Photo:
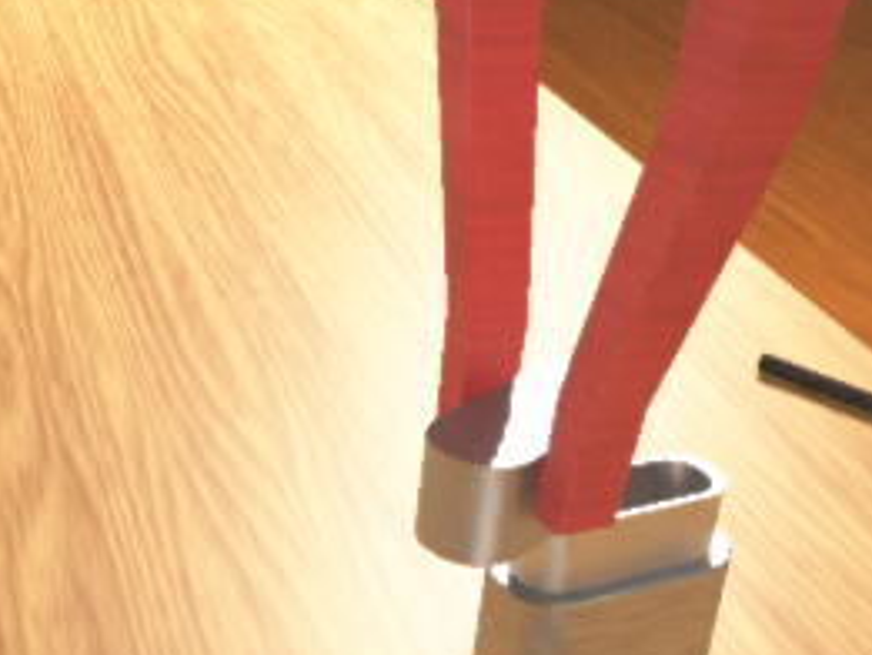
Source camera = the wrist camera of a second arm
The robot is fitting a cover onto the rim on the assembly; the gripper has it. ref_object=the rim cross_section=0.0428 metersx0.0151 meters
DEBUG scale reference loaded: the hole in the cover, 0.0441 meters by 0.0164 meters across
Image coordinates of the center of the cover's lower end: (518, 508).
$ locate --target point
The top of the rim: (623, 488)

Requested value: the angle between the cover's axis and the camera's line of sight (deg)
60°

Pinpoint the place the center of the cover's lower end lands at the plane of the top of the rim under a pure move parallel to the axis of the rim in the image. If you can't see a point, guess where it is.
(517, 510)

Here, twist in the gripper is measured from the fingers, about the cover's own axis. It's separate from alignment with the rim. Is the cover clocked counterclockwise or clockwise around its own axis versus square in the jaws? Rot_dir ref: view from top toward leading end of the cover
counterclockwise

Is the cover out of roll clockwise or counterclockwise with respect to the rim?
counterclockwise

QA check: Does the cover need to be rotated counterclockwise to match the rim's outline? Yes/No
No

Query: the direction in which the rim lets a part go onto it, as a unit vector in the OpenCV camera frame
[-0.10, 0.89, 0.44]

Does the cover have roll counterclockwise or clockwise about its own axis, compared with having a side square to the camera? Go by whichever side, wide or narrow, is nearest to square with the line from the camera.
clockwise

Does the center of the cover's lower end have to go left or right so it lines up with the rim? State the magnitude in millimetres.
right, 17.7 mm

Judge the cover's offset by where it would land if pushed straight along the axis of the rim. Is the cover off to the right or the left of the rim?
It's off to the left.

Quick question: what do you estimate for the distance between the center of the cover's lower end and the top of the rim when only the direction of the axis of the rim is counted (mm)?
0.4 mm

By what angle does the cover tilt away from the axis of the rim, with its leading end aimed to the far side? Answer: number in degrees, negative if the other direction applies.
-1

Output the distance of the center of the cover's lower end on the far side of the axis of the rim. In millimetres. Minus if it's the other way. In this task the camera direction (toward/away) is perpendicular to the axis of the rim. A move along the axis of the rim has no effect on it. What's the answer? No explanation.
-14.0

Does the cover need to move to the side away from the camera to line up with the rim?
Yes

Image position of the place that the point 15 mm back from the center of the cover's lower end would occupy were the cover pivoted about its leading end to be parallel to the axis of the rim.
(529, 433)
